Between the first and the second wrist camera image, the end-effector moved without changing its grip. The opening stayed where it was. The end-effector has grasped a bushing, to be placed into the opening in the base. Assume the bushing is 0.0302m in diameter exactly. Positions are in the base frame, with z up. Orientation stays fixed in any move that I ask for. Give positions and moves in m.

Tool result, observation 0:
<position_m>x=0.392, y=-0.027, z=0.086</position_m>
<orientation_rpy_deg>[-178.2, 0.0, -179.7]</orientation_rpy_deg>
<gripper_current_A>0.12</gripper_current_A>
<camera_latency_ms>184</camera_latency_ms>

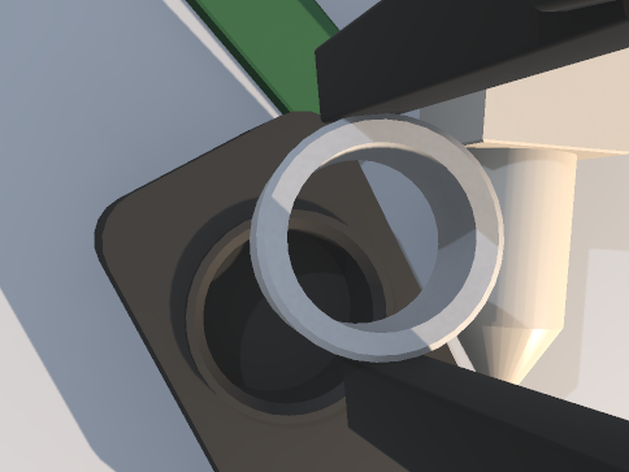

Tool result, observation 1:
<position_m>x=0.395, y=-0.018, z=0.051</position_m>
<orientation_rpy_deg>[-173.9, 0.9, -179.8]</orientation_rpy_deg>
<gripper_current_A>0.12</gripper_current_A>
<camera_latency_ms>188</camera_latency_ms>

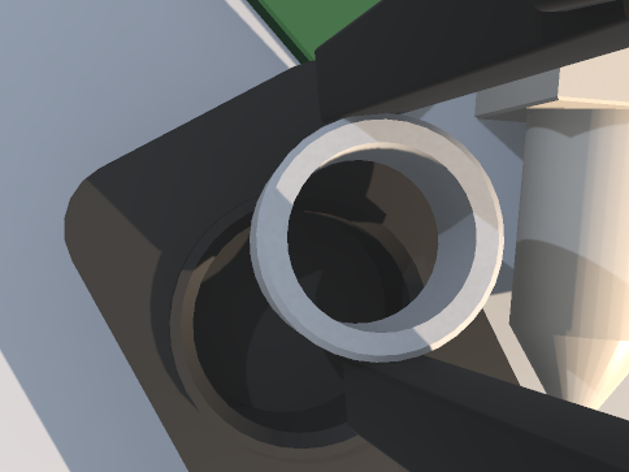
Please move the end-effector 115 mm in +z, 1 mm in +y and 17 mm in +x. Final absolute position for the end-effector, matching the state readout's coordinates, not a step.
x=0.412, y=-0.017, z=0.166
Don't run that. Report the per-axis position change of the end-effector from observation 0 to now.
x=0.003, y=0.009, z=-0.035
